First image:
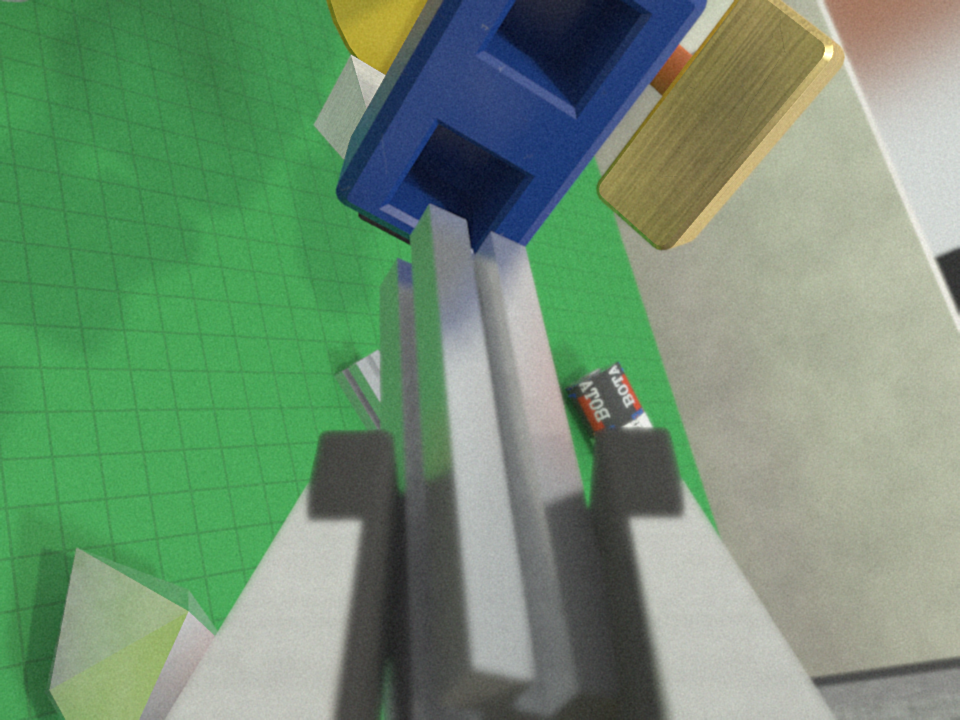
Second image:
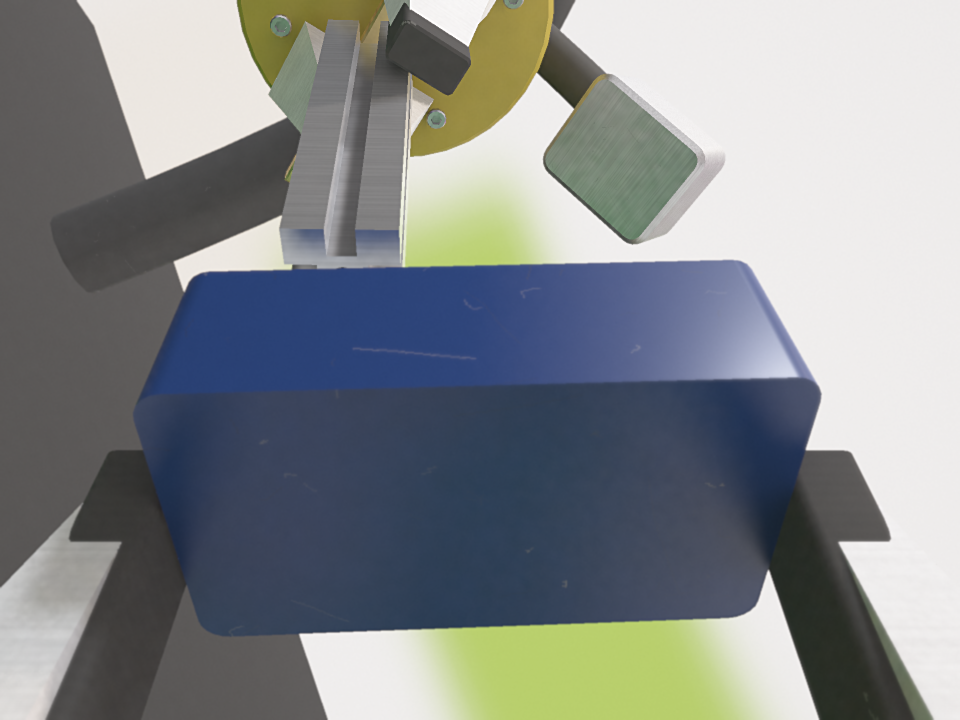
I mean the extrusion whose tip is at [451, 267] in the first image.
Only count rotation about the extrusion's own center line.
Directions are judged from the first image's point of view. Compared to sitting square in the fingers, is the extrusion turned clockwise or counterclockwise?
Clockwise

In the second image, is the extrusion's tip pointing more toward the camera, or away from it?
Toward

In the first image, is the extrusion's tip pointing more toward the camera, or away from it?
Away
